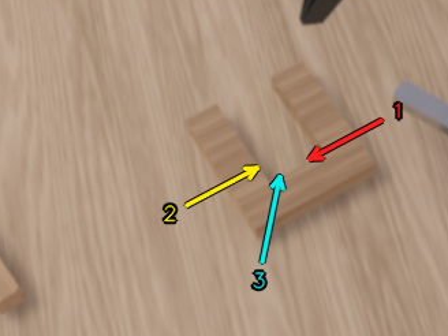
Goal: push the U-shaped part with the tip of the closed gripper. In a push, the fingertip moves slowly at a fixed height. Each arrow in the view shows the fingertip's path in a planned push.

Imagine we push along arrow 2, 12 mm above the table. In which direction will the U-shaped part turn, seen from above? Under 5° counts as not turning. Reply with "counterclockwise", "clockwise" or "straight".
straight
